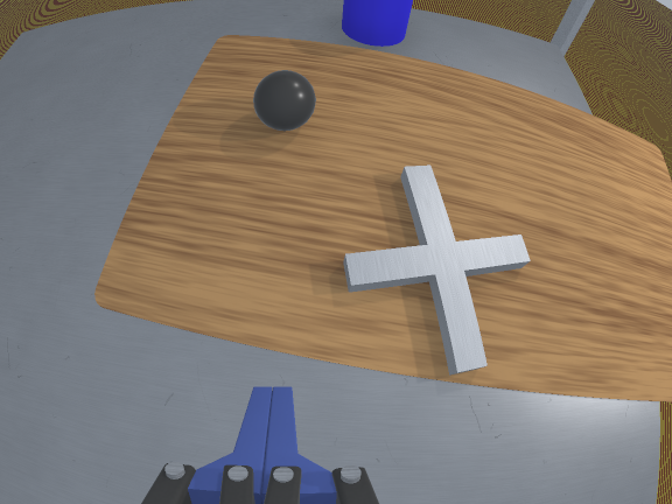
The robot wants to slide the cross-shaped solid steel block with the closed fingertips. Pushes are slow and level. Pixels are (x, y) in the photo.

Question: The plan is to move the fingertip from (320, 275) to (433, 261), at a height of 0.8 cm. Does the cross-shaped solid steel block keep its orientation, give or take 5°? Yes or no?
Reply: Yes

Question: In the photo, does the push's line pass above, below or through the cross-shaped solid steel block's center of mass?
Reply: Through it

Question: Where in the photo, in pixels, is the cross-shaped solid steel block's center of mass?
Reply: (442, 261)
